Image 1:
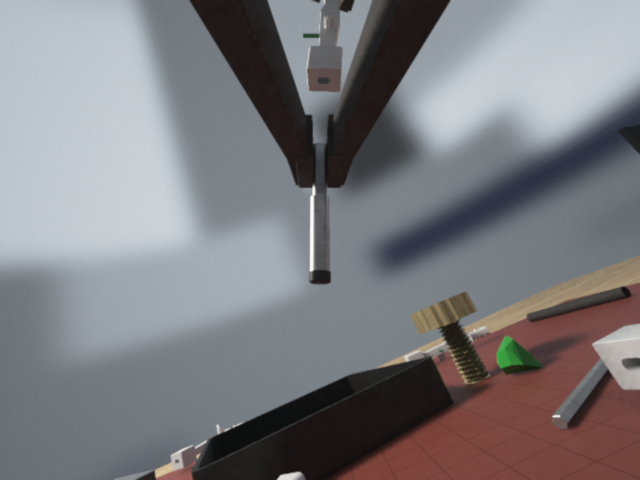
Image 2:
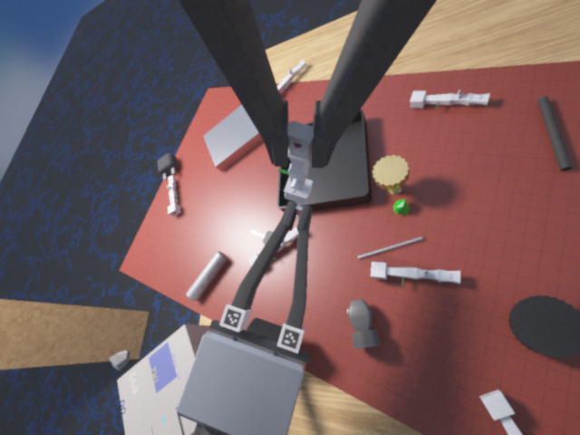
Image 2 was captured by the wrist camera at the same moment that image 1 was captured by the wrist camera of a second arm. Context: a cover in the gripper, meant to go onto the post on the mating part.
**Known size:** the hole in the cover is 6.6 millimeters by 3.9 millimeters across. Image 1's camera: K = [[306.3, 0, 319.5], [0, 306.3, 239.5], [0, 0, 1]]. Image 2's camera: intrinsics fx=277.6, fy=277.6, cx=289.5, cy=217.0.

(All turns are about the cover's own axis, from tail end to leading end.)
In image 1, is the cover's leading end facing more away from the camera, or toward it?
Toward

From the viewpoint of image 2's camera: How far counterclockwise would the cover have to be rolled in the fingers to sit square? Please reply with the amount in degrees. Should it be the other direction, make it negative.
17.1

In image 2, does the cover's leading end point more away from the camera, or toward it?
Away
